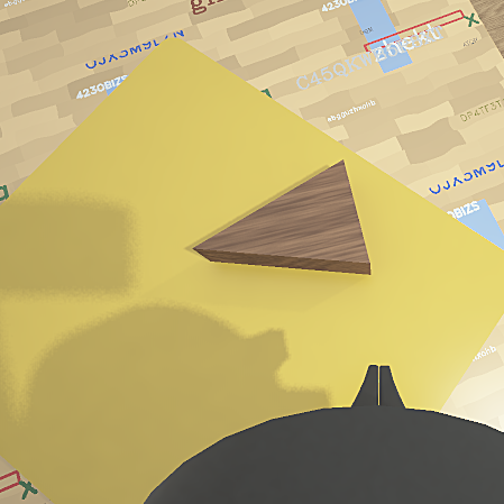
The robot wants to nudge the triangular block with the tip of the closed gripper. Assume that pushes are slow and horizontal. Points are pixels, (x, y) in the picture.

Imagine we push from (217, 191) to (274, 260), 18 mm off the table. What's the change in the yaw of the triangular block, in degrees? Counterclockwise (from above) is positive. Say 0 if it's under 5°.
42
